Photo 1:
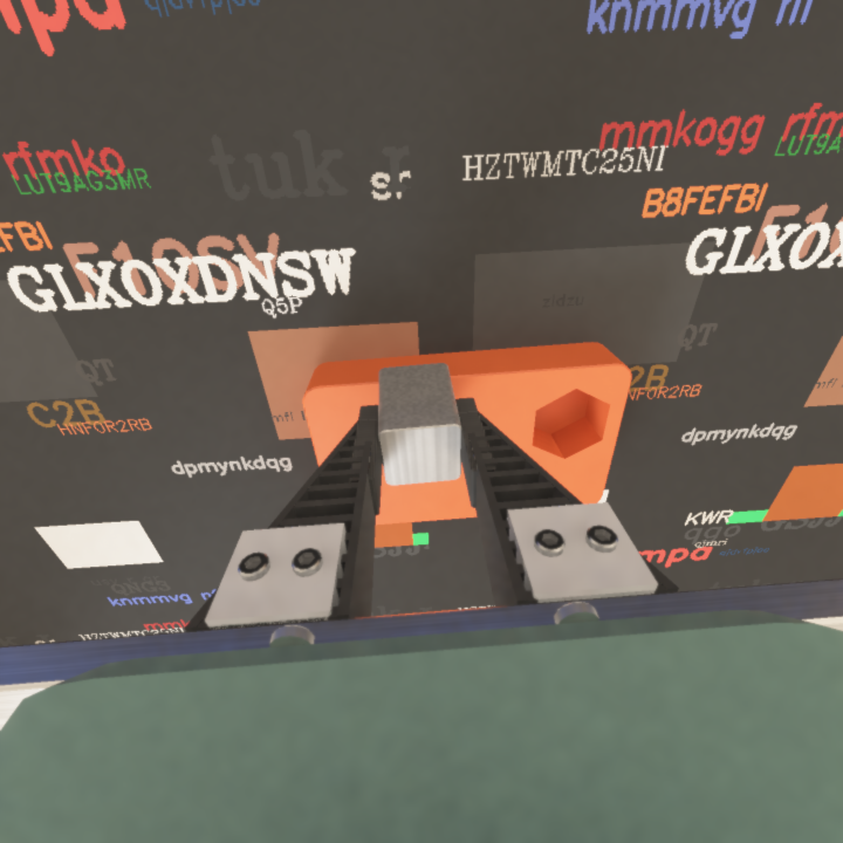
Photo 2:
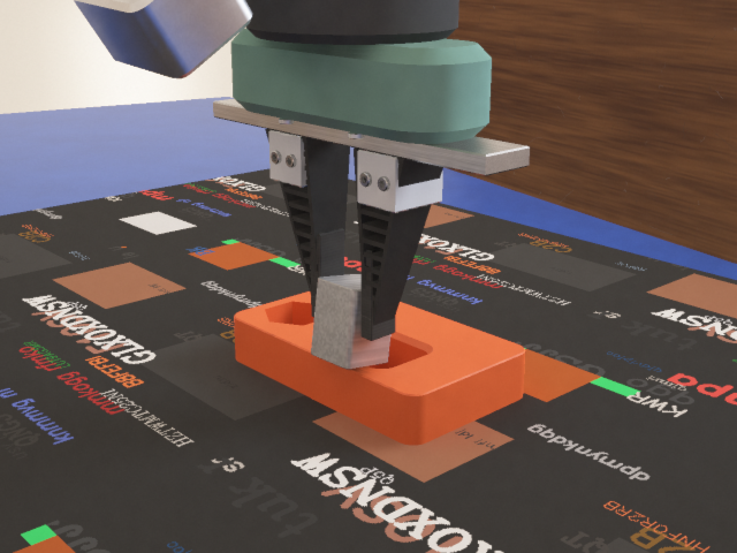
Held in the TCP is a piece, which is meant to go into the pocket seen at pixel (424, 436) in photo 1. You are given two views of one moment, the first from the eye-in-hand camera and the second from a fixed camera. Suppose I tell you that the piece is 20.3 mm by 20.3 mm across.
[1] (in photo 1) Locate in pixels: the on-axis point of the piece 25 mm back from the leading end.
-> (421, 451)

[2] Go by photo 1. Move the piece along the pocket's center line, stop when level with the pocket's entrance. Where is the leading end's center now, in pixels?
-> (415, 390)

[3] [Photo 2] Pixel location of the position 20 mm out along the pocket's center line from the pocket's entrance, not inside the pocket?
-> (382, 296)

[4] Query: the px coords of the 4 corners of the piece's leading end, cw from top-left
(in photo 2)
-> (308, 353), (351, 347), (390, 362), (346, 370)

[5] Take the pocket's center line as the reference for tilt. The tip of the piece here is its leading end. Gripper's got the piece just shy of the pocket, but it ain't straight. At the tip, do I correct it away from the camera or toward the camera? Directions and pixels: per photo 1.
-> Away

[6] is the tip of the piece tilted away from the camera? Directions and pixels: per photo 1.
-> no

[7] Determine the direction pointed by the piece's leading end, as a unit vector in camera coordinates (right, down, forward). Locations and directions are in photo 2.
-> [-0.10, 0.97, 0.20]

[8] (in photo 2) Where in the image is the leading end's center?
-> (349, 358)

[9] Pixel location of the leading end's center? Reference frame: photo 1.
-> (415, 392)

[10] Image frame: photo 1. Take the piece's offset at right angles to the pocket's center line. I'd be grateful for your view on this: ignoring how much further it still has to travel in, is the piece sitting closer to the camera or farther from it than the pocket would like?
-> closer

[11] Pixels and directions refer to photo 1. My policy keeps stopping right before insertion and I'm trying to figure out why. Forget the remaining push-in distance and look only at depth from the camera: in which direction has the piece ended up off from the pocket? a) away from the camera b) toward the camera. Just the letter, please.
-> b

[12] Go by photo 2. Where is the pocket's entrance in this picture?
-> (382, 348)

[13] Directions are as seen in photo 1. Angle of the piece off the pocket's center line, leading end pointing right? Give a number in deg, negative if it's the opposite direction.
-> -1

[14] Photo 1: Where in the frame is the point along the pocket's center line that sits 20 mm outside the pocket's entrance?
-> (428, 475)

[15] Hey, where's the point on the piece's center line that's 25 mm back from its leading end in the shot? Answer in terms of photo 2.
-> (356, 288)

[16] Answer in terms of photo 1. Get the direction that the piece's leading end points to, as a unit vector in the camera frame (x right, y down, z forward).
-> [-0.08, -0.67, 0.74]

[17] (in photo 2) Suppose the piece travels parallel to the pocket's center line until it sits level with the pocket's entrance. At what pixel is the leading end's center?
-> (349, 363)
